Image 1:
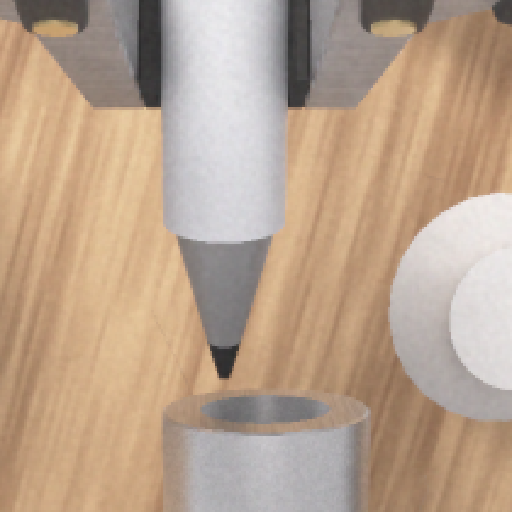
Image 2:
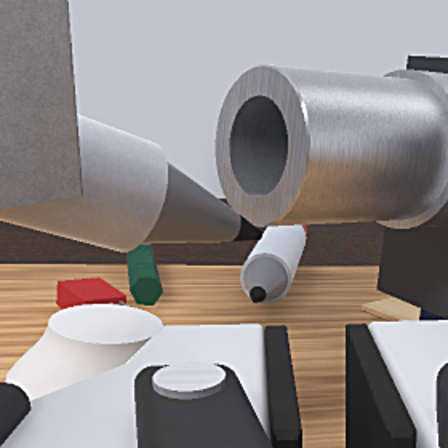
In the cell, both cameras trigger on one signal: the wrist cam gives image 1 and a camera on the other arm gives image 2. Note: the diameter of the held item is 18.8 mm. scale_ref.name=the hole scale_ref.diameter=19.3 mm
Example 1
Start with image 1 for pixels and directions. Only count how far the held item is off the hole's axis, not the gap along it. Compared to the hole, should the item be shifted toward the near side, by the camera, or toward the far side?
Toward the near side, 16 mm.
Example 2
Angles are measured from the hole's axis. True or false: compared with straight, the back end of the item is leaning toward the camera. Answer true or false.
true
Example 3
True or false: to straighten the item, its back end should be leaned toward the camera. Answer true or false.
false
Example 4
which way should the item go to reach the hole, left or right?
right
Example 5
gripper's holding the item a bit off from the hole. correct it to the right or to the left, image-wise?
to the right
